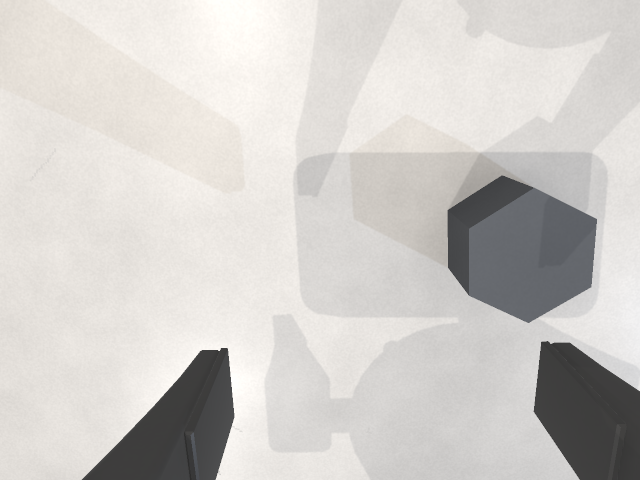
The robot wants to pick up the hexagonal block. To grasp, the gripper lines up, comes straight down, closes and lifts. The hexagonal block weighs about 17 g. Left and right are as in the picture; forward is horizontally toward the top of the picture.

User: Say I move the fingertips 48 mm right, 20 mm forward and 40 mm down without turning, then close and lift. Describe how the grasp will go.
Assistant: It's held firmly, and lifts cleanly.

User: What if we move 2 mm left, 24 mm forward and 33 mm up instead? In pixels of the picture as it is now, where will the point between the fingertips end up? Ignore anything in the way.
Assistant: [405, 356]

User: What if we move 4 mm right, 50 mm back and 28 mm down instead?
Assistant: [378, 474]

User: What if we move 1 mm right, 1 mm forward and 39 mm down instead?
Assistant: [371, 300]

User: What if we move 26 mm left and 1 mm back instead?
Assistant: [256, 381]
